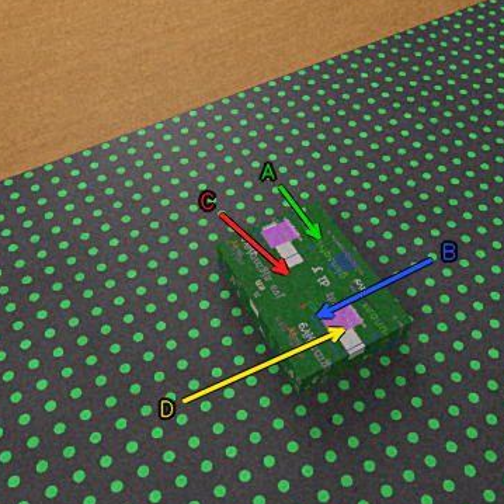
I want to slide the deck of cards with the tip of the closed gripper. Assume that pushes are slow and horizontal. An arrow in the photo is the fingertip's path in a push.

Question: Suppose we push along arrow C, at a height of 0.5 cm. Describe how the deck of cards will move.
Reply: It slides along with almost no turn.
